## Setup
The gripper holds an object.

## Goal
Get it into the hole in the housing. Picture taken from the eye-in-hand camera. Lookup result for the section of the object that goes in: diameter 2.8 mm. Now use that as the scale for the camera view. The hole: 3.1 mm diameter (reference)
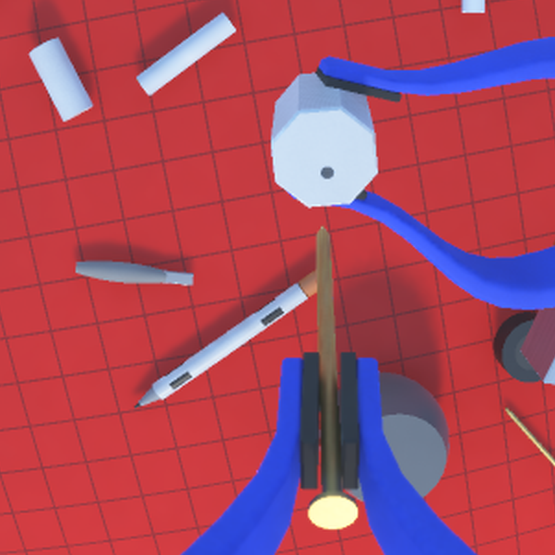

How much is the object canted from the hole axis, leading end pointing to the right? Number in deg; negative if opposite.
0

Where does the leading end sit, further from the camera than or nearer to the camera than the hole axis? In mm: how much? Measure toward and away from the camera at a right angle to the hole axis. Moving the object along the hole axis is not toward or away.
Nearer, 0.2 mm

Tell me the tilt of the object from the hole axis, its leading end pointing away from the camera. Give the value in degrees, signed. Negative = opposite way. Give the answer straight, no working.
-4
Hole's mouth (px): (327, 172)
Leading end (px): (322, 227)
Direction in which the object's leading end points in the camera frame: [-0.03, -0.39, 0.92]
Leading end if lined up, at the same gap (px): (330, 227)
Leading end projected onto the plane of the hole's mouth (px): (320, 172)
